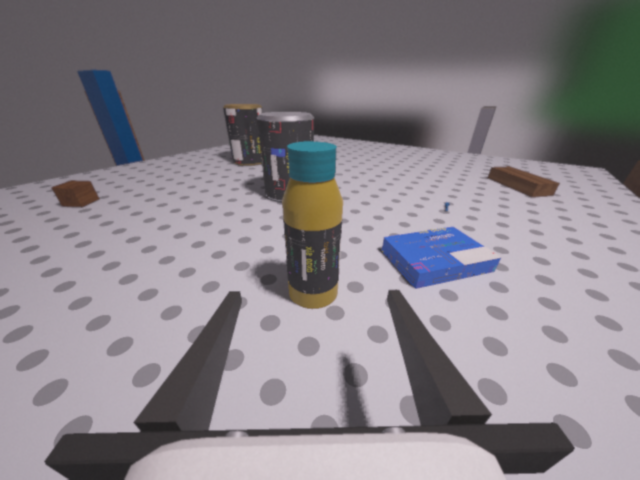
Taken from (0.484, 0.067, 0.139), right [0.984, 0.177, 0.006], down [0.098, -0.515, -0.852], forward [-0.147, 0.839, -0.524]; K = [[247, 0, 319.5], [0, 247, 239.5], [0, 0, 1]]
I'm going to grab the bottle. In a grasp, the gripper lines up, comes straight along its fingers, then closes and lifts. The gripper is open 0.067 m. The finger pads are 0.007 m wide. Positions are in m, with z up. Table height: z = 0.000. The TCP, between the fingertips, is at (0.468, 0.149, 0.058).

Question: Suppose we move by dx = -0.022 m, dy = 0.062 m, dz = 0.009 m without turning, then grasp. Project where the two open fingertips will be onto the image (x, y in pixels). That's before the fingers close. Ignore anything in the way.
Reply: (249, 214) and (350, 214)

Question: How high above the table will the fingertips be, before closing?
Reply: 0.068 m

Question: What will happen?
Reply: It's held firmly, and lifts cleanly.

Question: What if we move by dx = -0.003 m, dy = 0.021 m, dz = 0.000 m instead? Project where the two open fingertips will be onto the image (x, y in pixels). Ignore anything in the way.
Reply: (253, 266) and (379, 265)

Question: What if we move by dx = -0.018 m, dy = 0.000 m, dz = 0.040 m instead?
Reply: (178, 211) and (354, 210)
